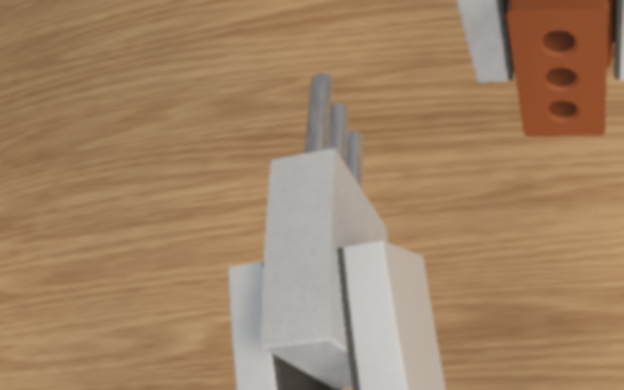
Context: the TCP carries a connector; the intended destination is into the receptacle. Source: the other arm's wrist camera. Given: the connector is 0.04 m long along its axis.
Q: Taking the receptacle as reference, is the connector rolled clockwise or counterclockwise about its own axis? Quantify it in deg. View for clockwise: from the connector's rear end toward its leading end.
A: 0°

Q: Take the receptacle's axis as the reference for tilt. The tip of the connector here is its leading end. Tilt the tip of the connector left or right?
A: Right

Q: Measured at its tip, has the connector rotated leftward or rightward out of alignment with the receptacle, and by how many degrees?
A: Leftward, 8°

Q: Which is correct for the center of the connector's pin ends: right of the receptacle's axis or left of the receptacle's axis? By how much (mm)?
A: left, 33.2 mm

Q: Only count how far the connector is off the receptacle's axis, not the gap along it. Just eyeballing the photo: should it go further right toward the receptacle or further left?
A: It should go further right.

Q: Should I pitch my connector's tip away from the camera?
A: Yes.

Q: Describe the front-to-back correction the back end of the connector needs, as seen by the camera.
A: Leaning toward the camera

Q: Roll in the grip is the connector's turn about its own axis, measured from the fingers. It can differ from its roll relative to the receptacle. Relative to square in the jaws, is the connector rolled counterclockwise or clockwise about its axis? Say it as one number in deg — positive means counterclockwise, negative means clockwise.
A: -2

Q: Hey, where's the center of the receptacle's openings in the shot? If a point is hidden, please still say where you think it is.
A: (561, 79)

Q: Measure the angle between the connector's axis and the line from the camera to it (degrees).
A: 55°

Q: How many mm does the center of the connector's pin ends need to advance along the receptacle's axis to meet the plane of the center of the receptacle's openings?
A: 5.3 mm

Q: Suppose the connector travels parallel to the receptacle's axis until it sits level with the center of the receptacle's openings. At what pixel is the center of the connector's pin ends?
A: (345, 83)

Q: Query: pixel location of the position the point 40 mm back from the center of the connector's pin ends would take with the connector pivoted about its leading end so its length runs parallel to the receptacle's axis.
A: (291, 360)
